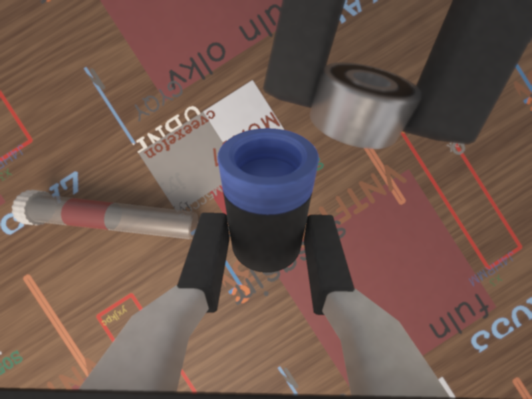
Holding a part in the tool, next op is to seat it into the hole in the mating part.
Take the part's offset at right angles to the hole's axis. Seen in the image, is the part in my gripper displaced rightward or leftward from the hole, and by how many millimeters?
Rightward, 16.4 mm
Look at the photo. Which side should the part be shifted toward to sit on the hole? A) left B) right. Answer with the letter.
A
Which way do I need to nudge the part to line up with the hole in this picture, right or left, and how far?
Left, 16.4 mm
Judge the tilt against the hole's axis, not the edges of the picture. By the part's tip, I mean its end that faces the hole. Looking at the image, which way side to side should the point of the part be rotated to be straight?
Right
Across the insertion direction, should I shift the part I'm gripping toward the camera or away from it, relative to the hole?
I should shift it away from the camera.
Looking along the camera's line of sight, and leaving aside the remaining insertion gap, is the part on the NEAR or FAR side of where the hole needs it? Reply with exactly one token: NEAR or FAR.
NEAR
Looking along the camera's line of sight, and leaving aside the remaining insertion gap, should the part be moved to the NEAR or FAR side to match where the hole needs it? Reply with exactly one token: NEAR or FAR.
FAR
